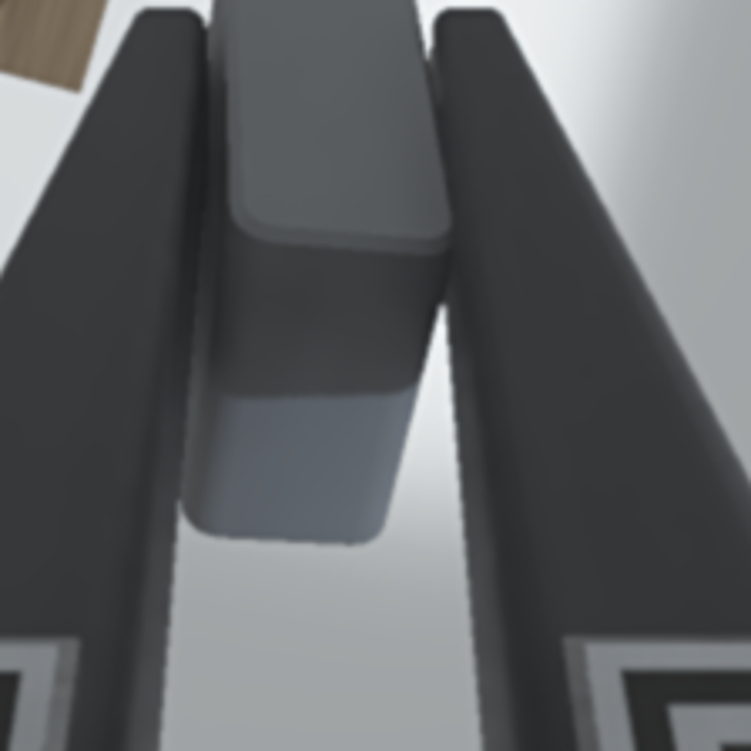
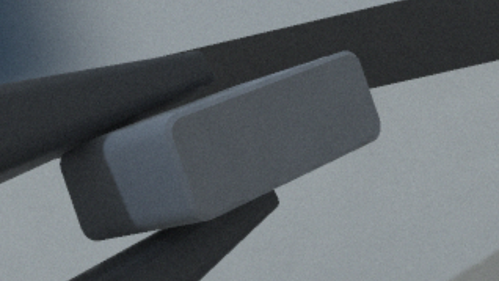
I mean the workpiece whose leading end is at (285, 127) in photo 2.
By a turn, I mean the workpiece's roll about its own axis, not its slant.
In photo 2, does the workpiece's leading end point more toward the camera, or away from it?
toward
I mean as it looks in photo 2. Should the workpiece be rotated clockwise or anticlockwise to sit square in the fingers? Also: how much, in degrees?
3° anticlockwise
